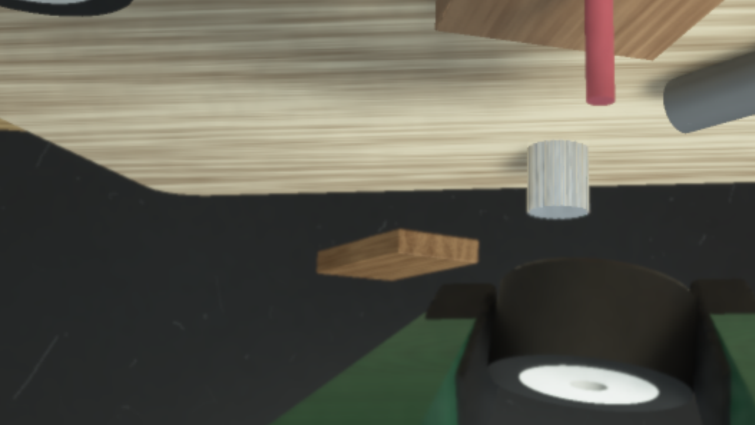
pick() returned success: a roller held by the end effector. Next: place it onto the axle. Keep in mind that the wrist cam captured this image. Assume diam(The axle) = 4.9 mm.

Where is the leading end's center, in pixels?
(599, 294)
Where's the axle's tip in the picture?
(600, 101)
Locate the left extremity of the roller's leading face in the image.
(501, 284)
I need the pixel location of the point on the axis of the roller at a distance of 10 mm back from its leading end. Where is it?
(592, 356)
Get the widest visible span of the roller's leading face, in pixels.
198 px
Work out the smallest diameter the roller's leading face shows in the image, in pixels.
67 px
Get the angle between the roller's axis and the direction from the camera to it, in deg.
70 deg
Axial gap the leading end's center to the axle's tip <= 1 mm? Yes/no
No
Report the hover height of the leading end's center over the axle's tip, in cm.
3.22 cm
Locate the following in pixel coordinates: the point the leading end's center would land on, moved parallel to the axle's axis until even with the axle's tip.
(595, 98)
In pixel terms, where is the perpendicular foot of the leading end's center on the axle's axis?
(604, 295)
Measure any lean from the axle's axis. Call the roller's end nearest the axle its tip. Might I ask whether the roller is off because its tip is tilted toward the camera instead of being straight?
No
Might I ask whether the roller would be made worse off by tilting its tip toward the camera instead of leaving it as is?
No
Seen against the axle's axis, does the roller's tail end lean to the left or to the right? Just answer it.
Left
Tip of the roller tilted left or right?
Right
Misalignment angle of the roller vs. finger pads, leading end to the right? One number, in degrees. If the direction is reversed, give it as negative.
+7
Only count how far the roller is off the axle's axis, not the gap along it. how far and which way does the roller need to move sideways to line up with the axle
0.8 mm right
